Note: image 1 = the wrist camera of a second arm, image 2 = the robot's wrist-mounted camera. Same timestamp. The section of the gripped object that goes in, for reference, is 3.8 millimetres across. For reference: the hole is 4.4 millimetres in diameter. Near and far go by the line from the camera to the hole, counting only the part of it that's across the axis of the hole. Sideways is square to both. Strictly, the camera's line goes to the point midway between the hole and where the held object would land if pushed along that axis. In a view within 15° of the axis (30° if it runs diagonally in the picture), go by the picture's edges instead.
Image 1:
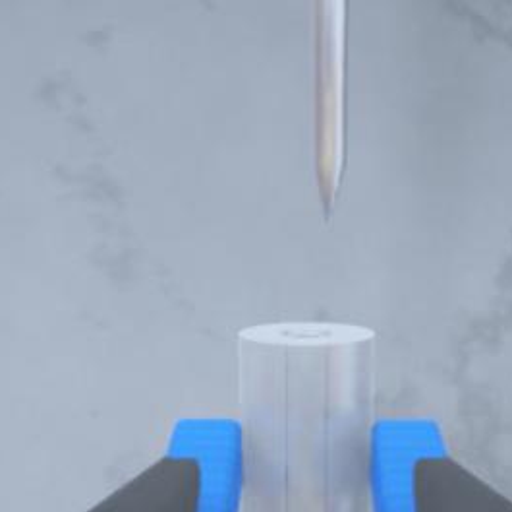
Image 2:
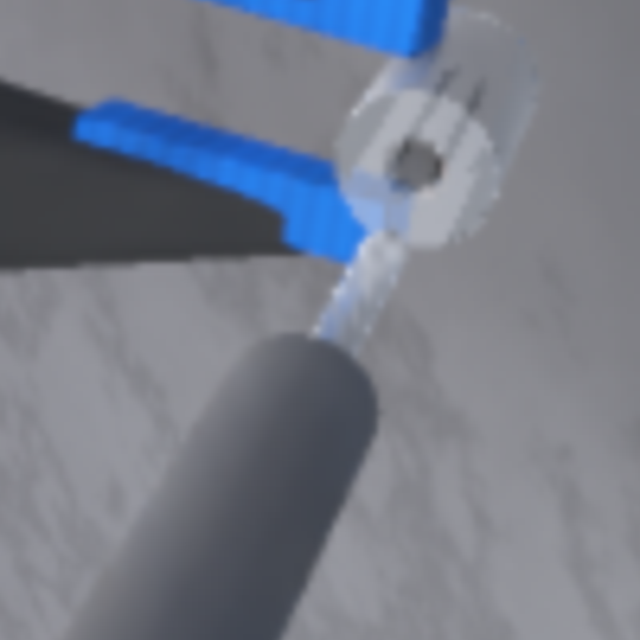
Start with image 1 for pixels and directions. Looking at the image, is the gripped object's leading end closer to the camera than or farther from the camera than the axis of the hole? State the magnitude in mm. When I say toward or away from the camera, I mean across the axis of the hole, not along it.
Farther, 0.4 mm
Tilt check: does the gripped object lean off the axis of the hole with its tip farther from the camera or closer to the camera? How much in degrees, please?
0°
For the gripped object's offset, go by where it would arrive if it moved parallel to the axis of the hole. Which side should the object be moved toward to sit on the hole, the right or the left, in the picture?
left
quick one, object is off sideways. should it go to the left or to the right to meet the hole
to the left
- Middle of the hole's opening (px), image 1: (306, 333)
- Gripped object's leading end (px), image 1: (327, 224)
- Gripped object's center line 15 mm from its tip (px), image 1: (328, 62)
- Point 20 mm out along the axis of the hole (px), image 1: (307, 128)
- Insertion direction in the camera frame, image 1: [0.00, 0.95, 0.31]
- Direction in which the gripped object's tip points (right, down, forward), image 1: [0.00, 0.95, 0.31]
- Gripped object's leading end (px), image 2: (395, 230)
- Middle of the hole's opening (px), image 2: (416, 169)
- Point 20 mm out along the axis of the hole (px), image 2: (376, 240)
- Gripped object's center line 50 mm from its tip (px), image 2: (271, 460)
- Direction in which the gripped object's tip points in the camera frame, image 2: [0.00, -0.41, 0.91]
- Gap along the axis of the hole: 11.0 mm
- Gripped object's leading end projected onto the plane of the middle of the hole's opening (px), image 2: (416, 192)
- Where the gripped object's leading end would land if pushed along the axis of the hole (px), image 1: (326, 332)
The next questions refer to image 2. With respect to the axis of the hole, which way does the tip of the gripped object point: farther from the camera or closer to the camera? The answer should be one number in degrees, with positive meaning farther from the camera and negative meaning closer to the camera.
0
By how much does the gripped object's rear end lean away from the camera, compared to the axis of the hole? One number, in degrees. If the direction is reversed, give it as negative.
0
